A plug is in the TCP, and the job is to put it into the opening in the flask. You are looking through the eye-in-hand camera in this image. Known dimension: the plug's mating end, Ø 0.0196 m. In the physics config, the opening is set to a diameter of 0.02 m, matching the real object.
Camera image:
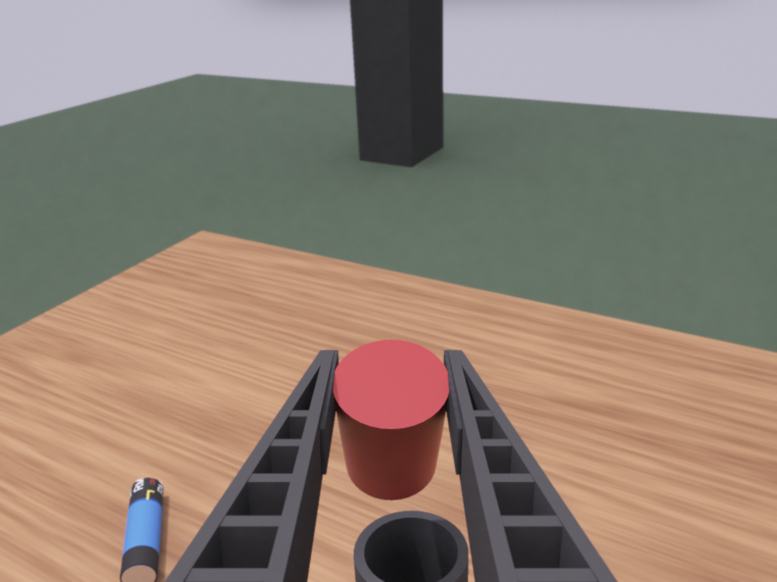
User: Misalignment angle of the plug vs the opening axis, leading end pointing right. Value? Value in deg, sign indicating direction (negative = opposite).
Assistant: -2
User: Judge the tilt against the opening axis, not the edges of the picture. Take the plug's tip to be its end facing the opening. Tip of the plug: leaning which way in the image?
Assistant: Left
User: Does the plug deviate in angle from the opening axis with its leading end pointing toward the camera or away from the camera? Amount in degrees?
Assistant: away, 18°
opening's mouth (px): (410, 550)
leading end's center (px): (391, 460)
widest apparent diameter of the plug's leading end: 90 px
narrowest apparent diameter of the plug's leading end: 76 px
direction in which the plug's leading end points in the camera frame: [0.00, 0.76, 0.65]
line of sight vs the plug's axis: 35°
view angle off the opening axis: 46°
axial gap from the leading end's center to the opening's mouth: 23 mm
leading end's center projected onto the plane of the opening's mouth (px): (394, 550)
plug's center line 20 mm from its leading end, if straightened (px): (387, 373)
